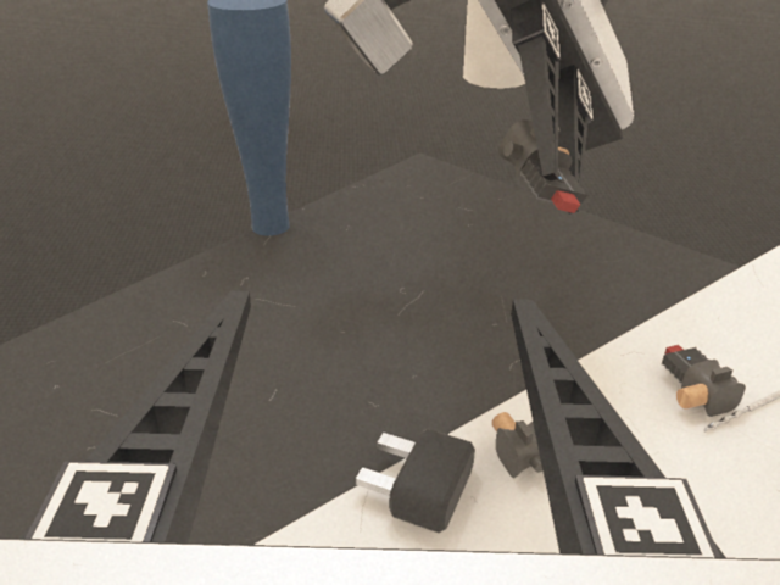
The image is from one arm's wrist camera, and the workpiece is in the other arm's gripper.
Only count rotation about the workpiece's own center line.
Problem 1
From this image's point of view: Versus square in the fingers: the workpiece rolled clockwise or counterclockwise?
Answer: Counterclockwise
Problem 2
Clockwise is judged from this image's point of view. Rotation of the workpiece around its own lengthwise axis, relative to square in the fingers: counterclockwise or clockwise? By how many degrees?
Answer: 30.5° counterclockwise
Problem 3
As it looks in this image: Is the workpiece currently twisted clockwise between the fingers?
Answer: No
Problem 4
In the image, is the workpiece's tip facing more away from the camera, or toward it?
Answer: Toward
